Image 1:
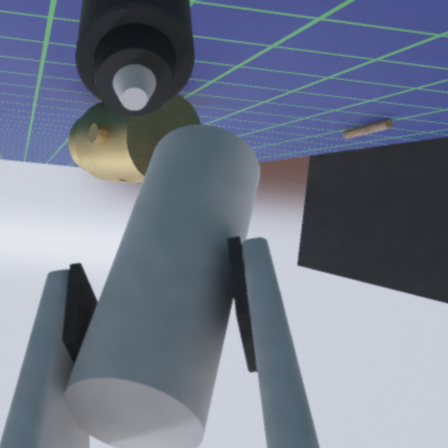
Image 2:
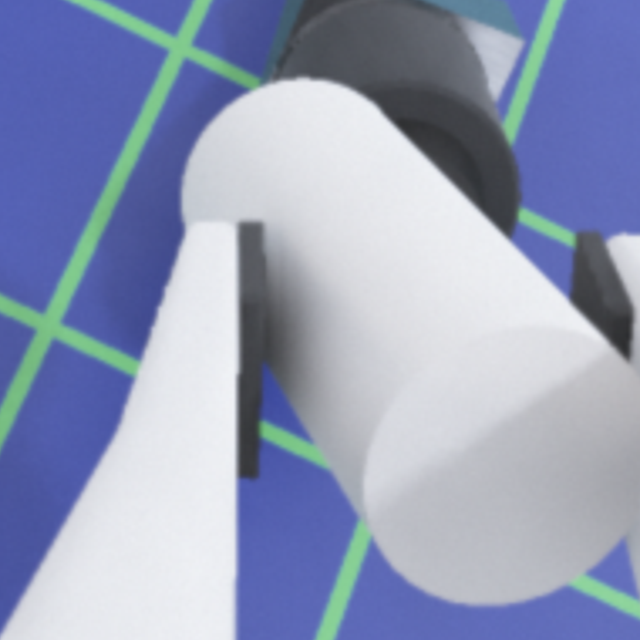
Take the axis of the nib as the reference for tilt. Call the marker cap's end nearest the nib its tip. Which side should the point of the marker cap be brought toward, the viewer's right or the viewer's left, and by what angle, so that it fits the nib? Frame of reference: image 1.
The viewer's left, 14°
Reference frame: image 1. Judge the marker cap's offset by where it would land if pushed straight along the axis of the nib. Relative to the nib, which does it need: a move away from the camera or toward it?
toward
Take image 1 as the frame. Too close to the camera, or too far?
Too far.
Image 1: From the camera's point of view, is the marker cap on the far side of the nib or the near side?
The far side
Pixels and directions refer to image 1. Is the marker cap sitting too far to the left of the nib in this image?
No
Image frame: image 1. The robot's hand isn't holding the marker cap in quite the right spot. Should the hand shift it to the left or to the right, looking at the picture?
It should shift it to the left.
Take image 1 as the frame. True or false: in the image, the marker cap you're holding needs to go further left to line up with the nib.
True
